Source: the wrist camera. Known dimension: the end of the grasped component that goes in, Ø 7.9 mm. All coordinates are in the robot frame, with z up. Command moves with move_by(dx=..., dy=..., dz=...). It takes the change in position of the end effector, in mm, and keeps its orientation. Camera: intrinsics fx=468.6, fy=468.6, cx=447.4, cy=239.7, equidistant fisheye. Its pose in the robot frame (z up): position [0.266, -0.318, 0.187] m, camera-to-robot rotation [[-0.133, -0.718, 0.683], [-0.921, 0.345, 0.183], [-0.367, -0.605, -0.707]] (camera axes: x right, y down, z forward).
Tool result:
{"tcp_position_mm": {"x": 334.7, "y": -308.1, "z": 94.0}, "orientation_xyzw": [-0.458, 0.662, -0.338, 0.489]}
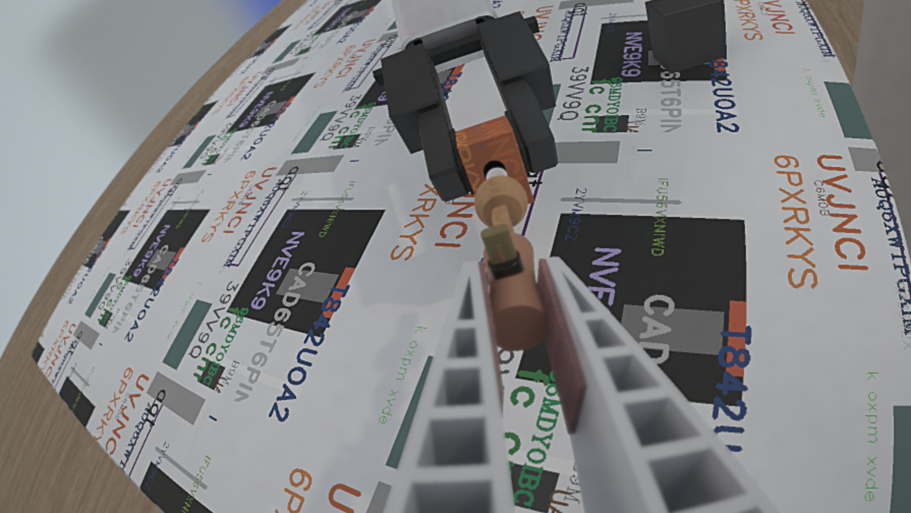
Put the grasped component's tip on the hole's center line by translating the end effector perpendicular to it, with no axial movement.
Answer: move_by(dx=-0.6, dy=0.6, dz=-2.1)
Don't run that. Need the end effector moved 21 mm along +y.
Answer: move_by(dx=0.0, dy=21.0, dz=0.0)
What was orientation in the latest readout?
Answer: [-0.458, 0.662, -0.338, 0.489]
